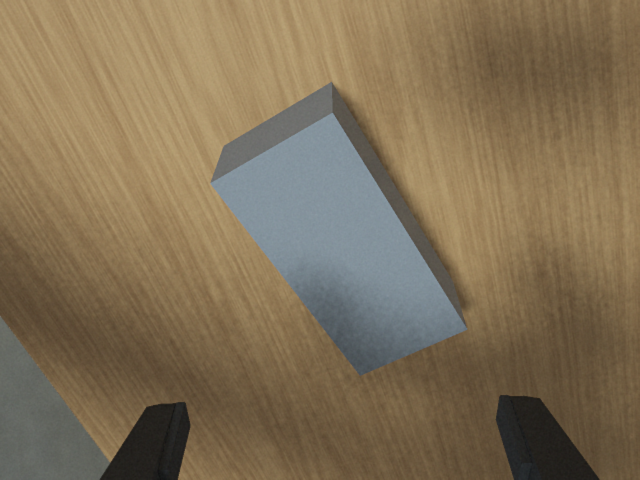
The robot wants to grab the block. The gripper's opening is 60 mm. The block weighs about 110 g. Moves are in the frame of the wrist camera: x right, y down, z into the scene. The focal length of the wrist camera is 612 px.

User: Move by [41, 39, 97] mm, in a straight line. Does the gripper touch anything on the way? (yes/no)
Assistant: no

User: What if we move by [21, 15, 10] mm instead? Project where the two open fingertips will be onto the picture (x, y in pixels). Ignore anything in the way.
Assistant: [298, 467] and [582, 462]

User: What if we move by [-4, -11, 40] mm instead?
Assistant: [206, 327] and [436, 321]
